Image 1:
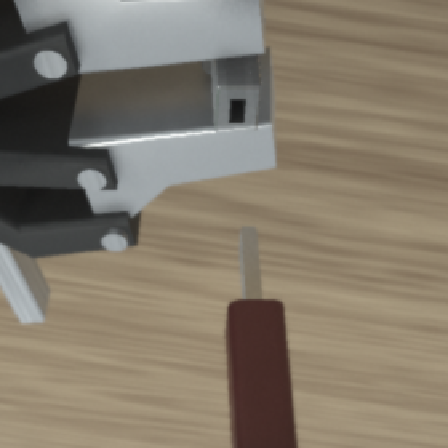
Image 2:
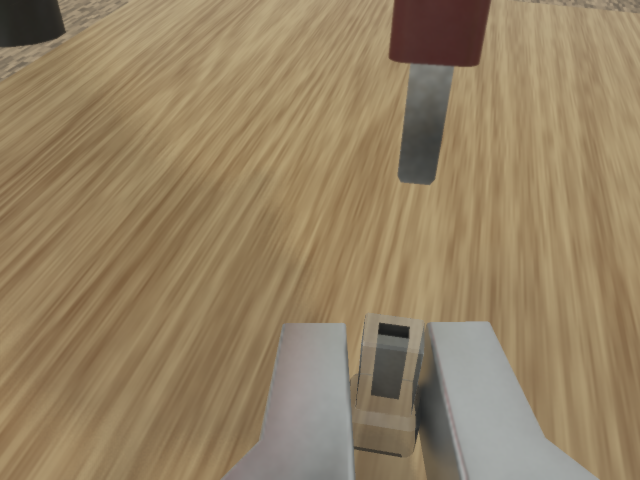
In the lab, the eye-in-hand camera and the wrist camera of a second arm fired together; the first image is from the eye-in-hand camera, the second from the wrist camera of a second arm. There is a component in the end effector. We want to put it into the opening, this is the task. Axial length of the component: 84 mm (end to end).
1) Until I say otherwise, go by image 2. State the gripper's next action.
It's lined up and straight, so guide it straight in.
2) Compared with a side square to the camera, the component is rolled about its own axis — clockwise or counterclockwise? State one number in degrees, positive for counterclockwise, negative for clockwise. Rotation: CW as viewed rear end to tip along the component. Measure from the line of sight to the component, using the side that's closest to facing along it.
3
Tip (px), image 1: (247,234)
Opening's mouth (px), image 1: (237,111)
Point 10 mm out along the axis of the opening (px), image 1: (241,160)
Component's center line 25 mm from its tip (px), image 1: (260,408)
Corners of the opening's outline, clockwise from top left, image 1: (230,99), (246,99), (244,122), (228,122)
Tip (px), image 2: (415,180)
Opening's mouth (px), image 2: (393,330)
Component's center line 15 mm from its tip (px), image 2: (436,34)
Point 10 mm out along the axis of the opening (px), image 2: (401,274)
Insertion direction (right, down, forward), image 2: [-0.01, 0.80, 0.60]
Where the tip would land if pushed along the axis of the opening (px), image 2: (393,330)
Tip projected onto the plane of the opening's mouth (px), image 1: (237,111)
